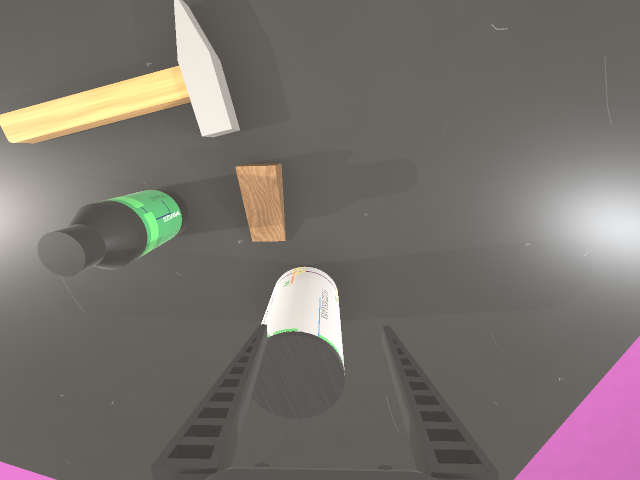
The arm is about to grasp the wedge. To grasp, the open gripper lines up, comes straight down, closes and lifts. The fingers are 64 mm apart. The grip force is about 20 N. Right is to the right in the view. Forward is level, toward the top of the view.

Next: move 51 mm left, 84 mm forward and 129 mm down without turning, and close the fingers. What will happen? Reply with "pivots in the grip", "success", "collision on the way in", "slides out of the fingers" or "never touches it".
success
